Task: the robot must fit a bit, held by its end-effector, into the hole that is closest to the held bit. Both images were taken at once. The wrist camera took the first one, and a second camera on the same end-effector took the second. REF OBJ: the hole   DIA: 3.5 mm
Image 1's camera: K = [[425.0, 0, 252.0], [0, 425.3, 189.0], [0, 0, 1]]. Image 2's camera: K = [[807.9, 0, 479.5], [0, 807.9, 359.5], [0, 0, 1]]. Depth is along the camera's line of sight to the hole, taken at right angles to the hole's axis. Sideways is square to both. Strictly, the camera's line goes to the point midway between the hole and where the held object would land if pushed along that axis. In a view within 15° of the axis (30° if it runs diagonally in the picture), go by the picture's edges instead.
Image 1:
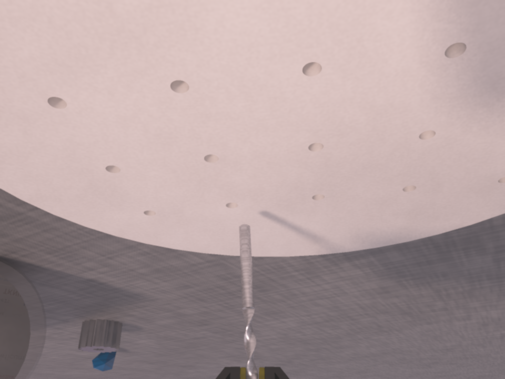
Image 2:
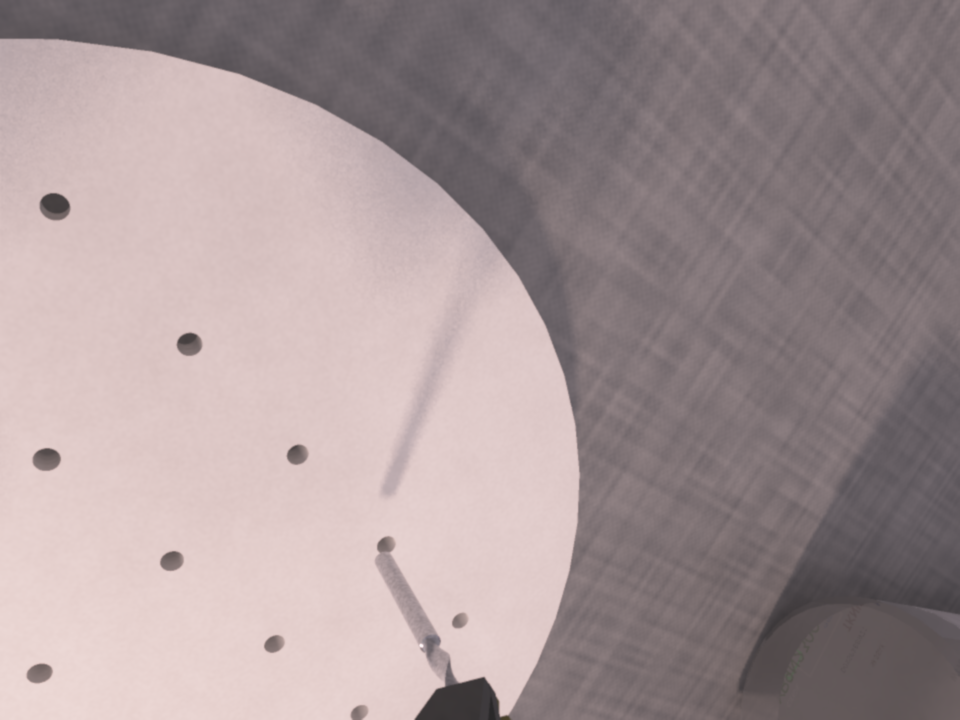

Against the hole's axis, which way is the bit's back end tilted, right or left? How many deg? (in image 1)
2° right

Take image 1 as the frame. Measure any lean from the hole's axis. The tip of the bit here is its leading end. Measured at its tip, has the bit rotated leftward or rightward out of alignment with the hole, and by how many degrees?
Leftward, 2°

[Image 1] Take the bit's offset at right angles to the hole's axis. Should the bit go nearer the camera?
No

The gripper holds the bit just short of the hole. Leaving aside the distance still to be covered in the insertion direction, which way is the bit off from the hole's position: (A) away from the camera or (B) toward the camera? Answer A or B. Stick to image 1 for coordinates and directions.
B

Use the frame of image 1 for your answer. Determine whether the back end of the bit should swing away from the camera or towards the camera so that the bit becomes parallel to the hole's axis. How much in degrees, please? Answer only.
1° away

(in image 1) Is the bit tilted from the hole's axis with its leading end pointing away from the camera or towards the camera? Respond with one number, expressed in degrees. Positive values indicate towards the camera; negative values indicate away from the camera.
-1

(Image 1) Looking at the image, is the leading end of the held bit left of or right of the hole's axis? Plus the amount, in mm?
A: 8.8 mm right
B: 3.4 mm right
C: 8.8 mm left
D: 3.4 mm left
B

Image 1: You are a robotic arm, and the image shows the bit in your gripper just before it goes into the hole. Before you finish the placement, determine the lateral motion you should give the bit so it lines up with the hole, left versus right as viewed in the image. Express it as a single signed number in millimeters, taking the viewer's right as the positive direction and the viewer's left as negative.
-3.4 mm
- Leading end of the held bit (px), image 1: (244, 226)
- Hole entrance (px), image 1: (231, 205)
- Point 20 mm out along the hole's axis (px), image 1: (231, 273)
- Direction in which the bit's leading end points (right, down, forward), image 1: [-0.05, -0.86, 0.51]
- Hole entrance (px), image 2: (386, 545)
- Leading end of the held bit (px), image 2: (383, 559)
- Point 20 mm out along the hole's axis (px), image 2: (429, 613)
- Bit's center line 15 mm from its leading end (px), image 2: (413, 612)
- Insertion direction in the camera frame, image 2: [-0.42, -0.32, 0.85]
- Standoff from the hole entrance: 7.2 mm
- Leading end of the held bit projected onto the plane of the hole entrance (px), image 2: (369, 536)
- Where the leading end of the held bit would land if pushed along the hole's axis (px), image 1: (244, 202)
